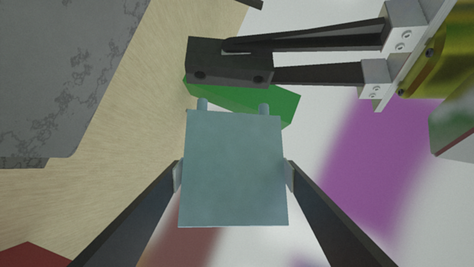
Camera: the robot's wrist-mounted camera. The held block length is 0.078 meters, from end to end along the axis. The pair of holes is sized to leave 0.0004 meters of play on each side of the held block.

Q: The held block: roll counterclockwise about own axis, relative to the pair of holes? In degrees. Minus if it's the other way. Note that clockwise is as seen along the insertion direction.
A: -4

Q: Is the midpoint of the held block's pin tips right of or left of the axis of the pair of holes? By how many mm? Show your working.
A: Tip at (233, 102), pair of holes at (229, 78)
Gap along the axis ≈ 20.5 mm
Pushed straight in, it lands at (233, 79)
Its miss has a component of 4.5 px right
Scale that way ≈ 1.38 px/mm
Offset = 4.5 / 1.38 = 3.3 mm
Answer: 3.3 mm right

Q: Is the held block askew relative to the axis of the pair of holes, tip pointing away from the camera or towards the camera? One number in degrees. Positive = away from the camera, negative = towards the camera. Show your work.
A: Tip at (233, 102)
50 mm back along its center line: (233, 176)
If it were straight, that would be at (233, 173)
The difference has a component of 2.8 px away from the camera
At about 0.49 px/mm, that's 2.8 / 0.49 = 5.7 mm
Its tail end leans asin(5.7 / 50) = 7° that way, so its tip points towards the camera
Answer: -7

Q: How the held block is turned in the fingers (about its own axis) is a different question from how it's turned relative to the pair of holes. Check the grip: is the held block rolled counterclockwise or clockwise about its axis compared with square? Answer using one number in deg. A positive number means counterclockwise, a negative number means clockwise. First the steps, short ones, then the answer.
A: Across its tip, its midline runs from (197, 99) to (268, 105)
Square in the fingers, that would run from (197, 102) to (269, 102)
So it's rolled about 10° clockwise
Answer: -10

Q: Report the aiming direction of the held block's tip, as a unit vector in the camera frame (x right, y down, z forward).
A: [0.00, -0.94, 0.35]
